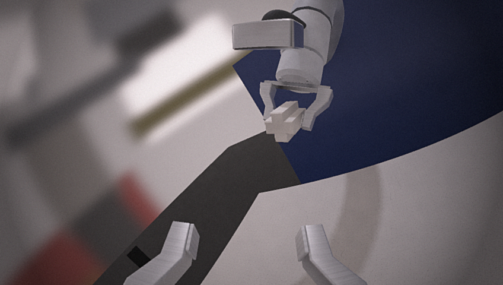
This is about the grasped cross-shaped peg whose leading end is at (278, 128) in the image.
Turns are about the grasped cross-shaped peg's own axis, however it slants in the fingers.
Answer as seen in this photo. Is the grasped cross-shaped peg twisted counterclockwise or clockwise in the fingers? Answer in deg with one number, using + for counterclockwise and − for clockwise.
11
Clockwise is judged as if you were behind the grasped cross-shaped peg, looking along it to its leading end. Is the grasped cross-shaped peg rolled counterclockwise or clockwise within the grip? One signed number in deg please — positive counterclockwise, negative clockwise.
-11
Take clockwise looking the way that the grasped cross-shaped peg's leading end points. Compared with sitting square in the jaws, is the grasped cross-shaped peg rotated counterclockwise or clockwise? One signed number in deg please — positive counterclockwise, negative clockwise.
-11
